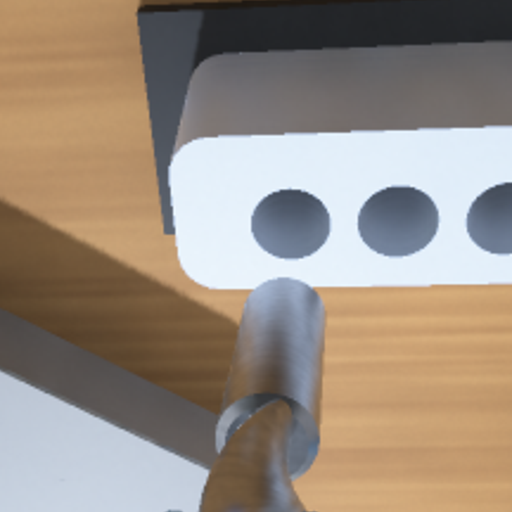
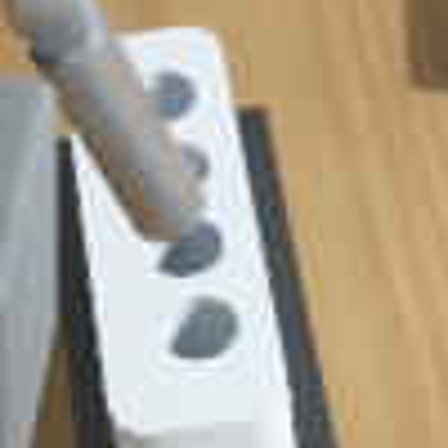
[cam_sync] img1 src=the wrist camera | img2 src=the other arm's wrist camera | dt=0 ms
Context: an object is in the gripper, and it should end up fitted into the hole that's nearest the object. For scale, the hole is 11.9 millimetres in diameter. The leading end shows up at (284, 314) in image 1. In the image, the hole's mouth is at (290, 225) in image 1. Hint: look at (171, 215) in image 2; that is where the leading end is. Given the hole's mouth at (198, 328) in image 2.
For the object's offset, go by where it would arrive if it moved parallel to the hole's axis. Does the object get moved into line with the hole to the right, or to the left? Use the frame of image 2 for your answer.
right
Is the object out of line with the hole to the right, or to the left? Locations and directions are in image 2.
left
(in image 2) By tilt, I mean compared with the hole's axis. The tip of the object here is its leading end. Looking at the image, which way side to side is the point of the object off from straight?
Right
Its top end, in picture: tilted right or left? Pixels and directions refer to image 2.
left
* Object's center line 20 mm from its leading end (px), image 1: (276, 374)
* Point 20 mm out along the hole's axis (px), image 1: (285, 302)
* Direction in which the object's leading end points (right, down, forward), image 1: [0.10, -0.47, 0.87]
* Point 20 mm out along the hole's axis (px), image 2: (184, 238)
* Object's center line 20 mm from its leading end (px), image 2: (117, 122)
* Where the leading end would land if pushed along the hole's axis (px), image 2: (189, 328)
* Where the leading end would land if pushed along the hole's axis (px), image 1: (291, 217)
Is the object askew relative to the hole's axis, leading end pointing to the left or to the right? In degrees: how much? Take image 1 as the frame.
1° right
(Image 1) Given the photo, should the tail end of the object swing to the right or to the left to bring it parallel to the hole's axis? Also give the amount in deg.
1° right
